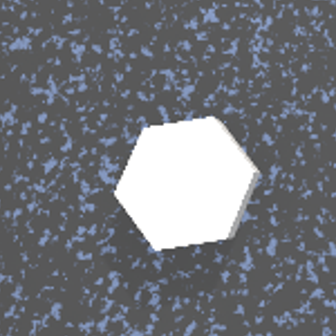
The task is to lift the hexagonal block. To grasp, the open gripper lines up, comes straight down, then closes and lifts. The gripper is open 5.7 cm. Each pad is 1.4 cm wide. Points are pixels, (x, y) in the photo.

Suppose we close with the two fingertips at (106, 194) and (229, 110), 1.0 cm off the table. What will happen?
It's held firmly, and lifts cleanly.
